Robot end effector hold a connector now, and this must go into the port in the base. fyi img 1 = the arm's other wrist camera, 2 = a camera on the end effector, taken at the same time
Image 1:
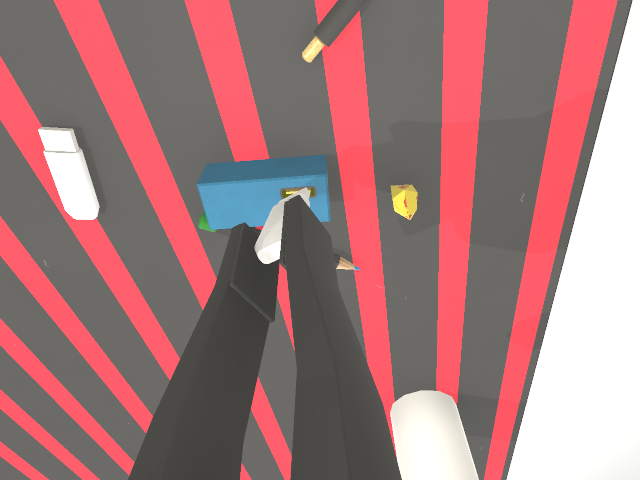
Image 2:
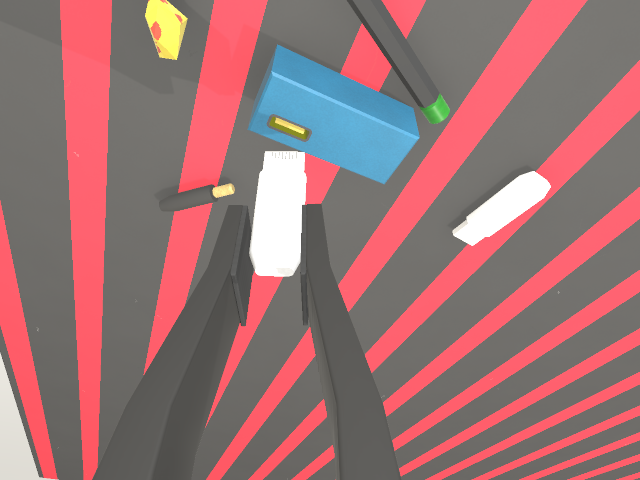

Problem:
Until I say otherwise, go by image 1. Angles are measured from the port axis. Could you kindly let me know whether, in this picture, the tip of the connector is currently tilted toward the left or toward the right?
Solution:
The tip is tilted toward the right.
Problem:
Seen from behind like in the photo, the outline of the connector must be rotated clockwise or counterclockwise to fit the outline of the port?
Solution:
clockwise
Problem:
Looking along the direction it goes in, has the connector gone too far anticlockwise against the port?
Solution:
Yes
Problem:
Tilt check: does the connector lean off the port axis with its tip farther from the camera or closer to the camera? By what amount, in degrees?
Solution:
8.0 degrees farther
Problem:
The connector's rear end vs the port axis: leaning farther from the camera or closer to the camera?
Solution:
Closer
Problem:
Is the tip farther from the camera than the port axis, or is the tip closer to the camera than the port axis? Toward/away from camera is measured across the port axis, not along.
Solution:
Closer
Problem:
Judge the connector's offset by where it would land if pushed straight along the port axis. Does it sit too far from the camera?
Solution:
No.
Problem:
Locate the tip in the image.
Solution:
(294, 197)
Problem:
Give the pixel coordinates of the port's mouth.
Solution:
(298, 192)
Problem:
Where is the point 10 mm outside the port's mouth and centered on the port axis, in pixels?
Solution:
(297, 203)
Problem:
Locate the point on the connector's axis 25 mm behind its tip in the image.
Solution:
(286, 220)
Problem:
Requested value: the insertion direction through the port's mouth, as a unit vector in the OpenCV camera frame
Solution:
[-0.01, -0.59, 0.80]
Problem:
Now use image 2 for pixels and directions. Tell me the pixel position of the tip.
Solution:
(285, 154)
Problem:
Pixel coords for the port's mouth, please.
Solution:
(289, 128)
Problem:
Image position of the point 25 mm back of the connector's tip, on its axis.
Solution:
(280, 205)
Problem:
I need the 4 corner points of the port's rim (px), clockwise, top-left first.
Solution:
(272, 115), (310, 131), (305, 140), (268, 125)
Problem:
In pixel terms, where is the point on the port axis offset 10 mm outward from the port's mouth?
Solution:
(287, 142)
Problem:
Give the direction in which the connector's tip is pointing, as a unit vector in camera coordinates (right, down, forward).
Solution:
[0.02, -0.84, 0.54]
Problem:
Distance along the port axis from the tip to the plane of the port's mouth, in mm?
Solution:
12.0 mm
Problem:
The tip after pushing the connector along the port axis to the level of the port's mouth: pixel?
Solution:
(287, 137)
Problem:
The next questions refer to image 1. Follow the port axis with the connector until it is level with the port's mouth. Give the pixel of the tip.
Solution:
(295, 185)
